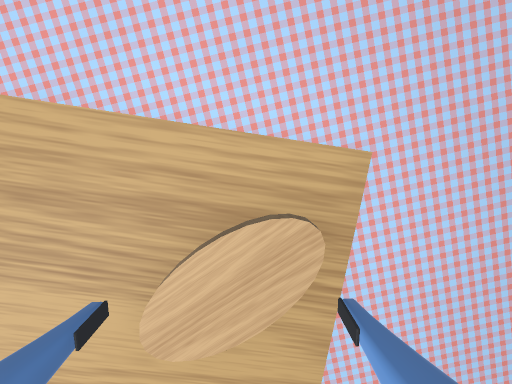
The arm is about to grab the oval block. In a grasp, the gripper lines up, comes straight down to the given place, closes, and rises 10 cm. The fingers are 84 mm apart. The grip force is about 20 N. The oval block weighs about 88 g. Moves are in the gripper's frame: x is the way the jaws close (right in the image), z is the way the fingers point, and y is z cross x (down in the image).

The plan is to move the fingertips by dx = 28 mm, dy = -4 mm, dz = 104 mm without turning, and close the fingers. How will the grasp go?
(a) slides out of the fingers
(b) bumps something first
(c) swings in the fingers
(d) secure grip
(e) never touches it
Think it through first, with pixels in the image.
Open fingertips: (219, 219) and (329, 218)
Their height above the table: 7 mm
Way in: clear.
The fingers overlap it by 6 mm from their tips.
They meet a corner or a slope.
That's too steep for friction to hold.
Answer: a

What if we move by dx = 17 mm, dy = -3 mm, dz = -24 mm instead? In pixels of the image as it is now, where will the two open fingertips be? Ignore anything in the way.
(123, 351) and (429, 346)

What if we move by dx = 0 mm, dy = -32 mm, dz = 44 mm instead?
(148, 199) and (312, 198)
